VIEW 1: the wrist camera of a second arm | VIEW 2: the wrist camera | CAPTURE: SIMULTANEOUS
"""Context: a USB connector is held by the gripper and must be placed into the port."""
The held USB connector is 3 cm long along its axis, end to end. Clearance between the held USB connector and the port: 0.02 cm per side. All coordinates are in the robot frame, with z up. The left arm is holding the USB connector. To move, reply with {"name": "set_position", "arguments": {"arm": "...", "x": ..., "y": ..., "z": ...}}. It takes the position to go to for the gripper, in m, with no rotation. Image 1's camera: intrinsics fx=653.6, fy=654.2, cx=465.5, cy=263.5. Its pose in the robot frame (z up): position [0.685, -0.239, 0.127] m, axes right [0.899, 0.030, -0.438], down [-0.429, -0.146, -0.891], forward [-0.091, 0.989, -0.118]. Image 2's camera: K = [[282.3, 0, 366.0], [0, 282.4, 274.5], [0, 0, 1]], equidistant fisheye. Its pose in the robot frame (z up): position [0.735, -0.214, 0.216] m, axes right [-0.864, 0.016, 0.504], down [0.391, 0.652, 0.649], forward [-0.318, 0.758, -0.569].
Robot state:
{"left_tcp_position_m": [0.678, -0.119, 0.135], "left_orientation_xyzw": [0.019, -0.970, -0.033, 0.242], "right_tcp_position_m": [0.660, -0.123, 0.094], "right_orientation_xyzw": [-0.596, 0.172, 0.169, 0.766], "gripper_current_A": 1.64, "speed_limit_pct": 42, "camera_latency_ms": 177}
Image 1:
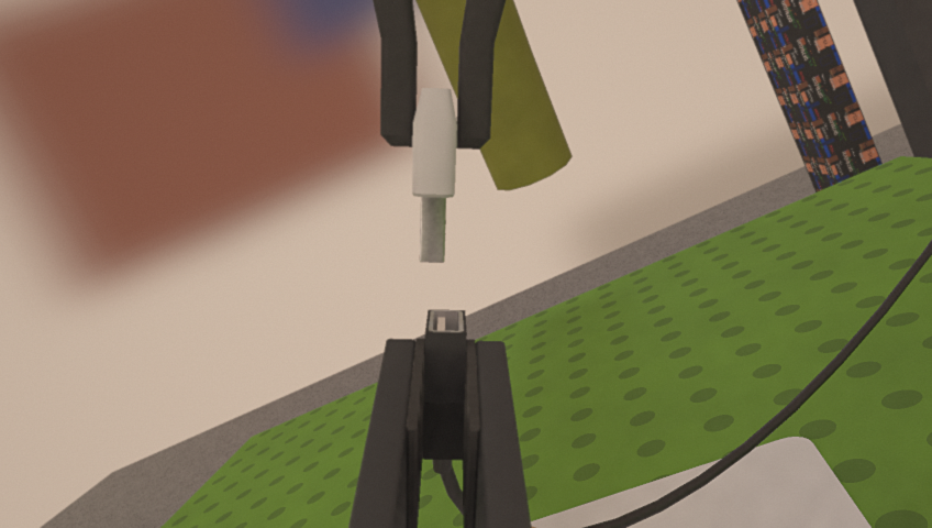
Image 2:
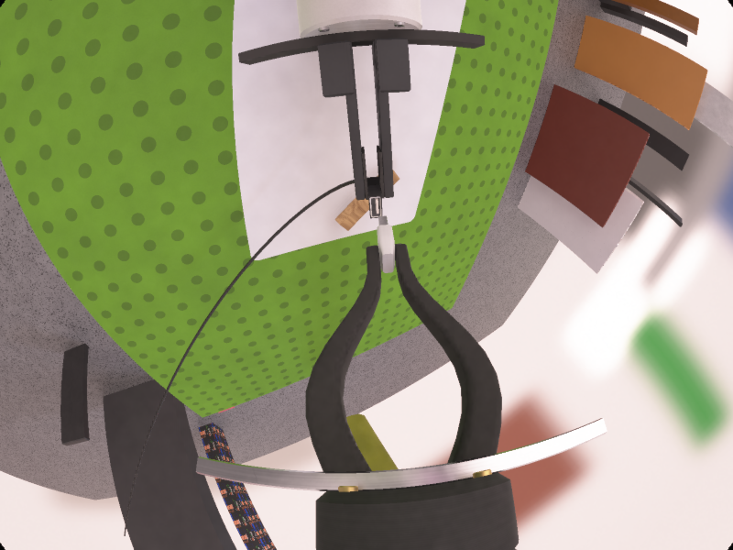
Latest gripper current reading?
1.64 A

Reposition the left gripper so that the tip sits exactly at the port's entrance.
{"name": "set_position", "arguments": {"arm": "left", "x": 0.675, "y": -0.123, "z": 0.124}}

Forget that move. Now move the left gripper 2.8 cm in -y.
{"name": "set_position", "arguments": {"arm": "left", "x": 0.678, "y": -0.147, "z": 0.135}}
